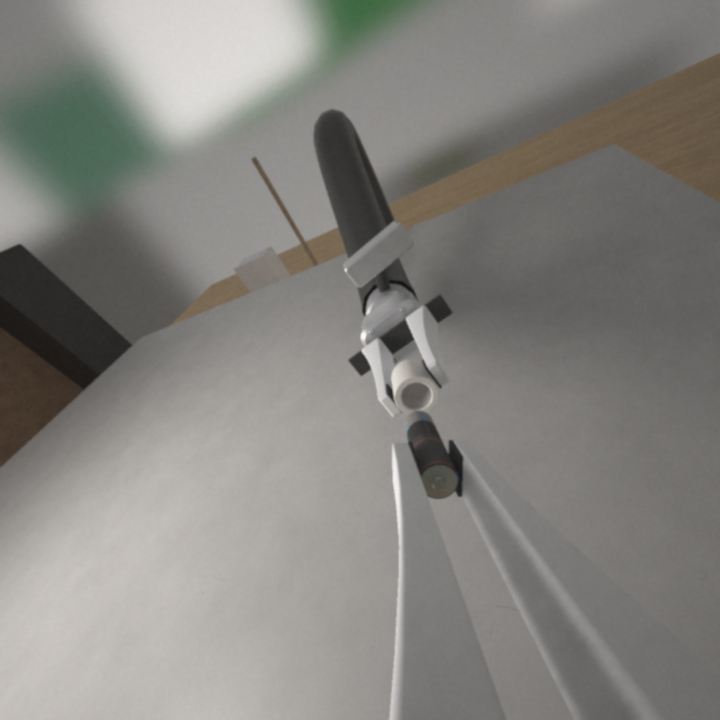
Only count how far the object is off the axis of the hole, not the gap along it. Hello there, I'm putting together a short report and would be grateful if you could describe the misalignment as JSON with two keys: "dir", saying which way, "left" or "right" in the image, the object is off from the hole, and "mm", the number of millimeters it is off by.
{"dir": "left", "mm": 2.9}
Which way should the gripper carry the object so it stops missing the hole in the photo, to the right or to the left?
It should carry it to the right.
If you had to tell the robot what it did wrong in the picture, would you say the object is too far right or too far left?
I'd say it's too far left.
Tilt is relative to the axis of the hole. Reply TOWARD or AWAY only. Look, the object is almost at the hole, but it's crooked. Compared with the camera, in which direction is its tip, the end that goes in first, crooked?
AWAY
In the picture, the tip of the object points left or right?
left
